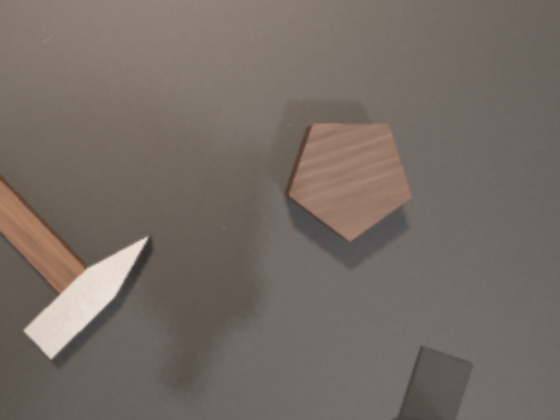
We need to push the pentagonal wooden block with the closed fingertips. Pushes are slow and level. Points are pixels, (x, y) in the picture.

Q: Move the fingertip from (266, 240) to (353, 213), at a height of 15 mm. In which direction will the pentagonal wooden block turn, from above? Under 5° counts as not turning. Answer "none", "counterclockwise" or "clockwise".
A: counterclockwise
